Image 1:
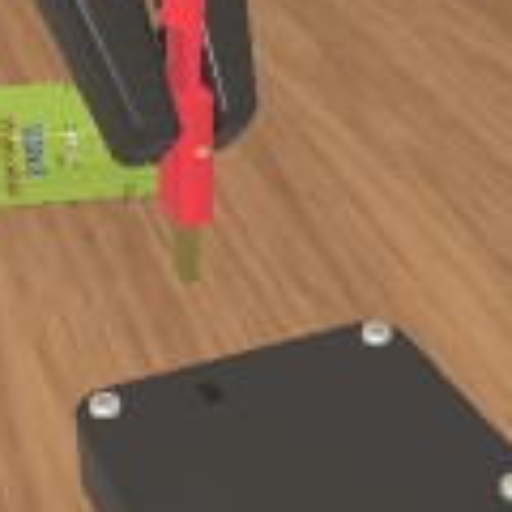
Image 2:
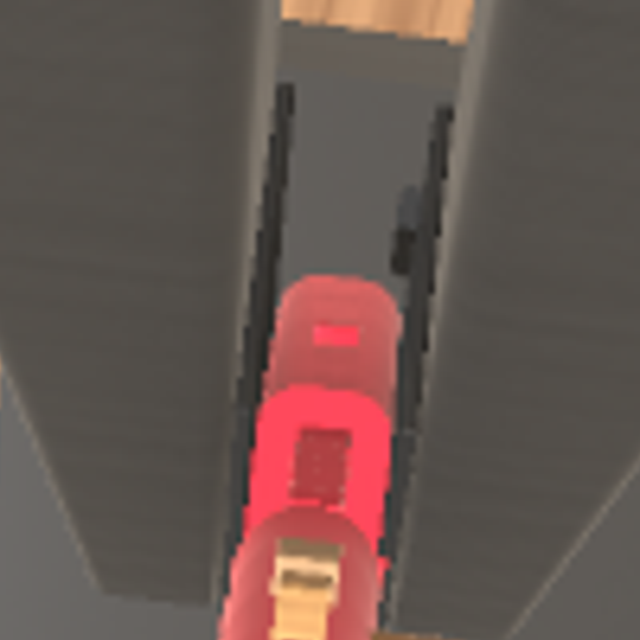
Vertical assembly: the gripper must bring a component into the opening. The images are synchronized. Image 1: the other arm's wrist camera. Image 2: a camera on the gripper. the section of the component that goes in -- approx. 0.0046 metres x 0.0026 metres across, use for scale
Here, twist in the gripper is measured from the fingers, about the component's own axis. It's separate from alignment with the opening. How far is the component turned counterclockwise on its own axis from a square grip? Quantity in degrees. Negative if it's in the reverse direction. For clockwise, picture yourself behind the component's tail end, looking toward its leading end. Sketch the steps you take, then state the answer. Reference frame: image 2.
Across its leading end, its midline runs from [313, 321] to [363, 328]
Square in the fingers, that would run from [313, 321] to [363, 328]
So it's rolled about 0°
Answer: 0
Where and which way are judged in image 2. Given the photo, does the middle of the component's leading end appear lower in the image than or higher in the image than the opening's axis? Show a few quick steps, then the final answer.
Leading end at [338, 324], opening at [422, 234]
Gap along the axis ≈ 24.6 mm
Pushed straight in, it lands at [352, 214]
Its miss has a component of 19.3 px toward the top of the picture
Scale that way ≈ 17.27 px/mm
Offset = 19.3 / 17.27 = 1.1 mm
Answer: Higher
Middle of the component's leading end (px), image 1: [185, 275]
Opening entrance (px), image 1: [210, 392]
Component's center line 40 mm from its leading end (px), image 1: [183, 31]
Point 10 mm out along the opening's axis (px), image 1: [210, 345]
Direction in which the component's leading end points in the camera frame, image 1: [-0.01, 0.78, 0.63]
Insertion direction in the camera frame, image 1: [-0.01, 0.77, 0.63]
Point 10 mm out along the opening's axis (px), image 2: [421, 276]
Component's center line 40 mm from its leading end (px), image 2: [307, 571]
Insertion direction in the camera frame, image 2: [0.01, -0.42, 0.91]
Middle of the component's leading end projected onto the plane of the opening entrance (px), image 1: [186, 396]
